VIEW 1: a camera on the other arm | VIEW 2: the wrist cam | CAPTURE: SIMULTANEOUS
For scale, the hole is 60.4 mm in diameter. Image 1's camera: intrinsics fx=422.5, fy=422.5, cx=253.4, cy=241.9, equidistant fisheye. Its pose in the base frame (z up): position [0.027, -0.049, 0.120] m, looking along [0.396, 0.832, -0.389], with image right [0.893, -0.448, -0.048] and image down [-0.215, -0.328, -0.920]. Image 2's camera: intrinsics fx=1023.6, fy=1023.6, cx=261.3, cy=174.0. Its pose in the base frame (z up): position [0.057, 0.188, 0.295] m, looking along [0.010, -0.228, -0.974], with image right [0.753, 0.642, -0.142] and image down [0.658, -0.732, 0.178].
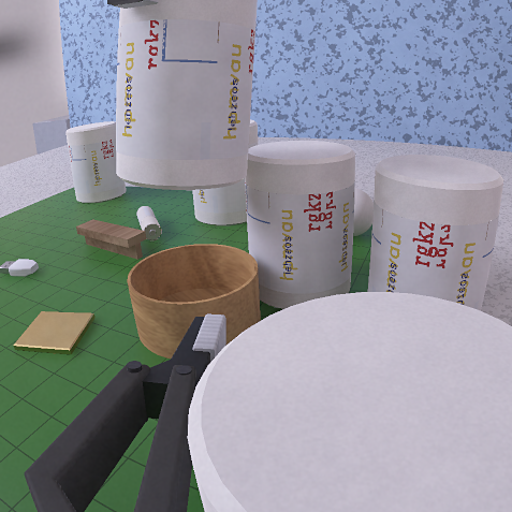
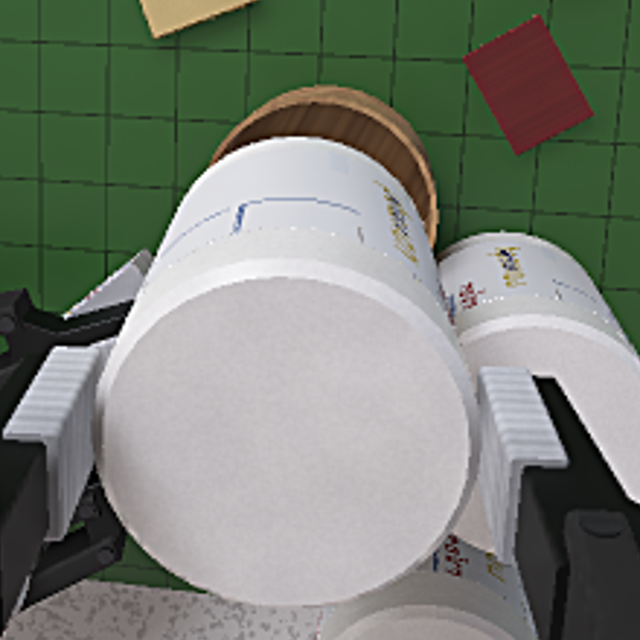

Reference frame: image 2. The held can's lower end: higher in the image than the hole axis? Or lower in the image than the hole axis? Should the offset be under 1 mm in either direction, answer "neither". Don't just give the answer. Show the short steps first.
Leading end at (297, 261), hole at (316, 215)
Gap along the axis ≈ 46.4 mm
Pushed straight in, it lands at (316, 215)
Its miss has a component of 0.2 px down in the image
Scale that way ≈ 3.68 px/mm
Offset = 0.2 / 3.68 = 0.1 mm
Answer: neither
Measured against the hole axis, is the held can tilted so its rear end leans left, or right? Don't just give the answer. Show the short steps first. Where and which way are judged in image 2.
Leading end at (297, 261)
50 mm back along its center line: (290, 359)
If it were straight, that would be at (266, 336)
The difference has a component of 24.0 px right
At about 5.72 px/mm, that's 24.0 / 5.72 = 4.2 mm
Its rear end leans asin(4.2 / 50) = 5° that way, so its leading end points left
Answer: Right
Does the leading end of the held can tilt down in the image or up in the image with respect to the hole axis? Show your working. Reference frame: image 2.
Leading end at (297, 261)
50 mm back along its center line: (290, 359)
If it were straight, that would be at (266, 336)
The difference has a component of 22.4 px down in the image
At about 5.49 px/mm, that's 22.4 / 5.49 = 4.1 mm
Its rear end leans asin(4.1 / 50) = 5° that way, so its leading end points up in the image
Answer: Up
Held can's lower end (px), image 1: (181, 175)
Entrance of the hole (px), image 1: (192, 269)
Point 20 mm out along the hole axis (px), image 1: (187, 231)
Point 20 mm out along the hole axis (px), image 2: (309, 233)
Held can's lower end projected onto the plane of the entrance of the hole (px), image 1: (192, 269)
